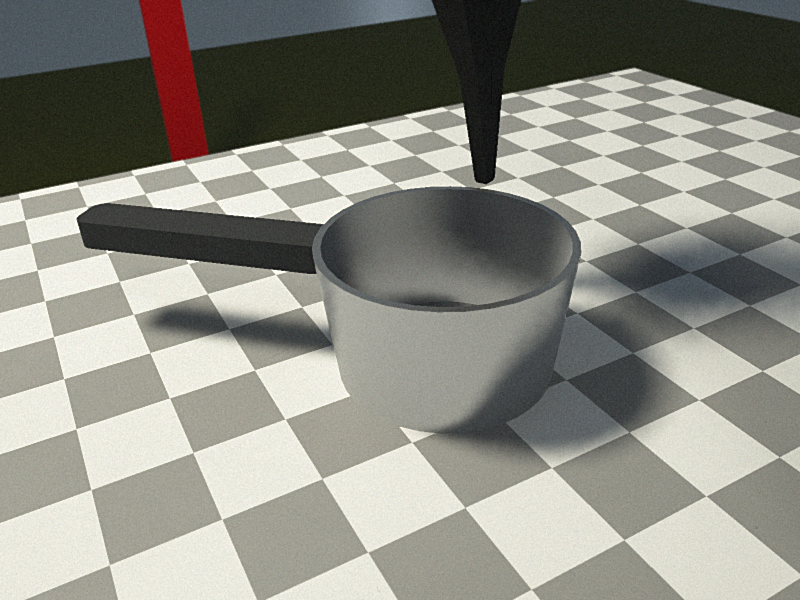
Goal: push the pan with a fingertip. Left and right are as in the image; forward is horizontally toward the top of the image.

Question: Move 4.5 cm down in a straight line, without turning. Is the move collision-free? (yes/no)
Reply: yes
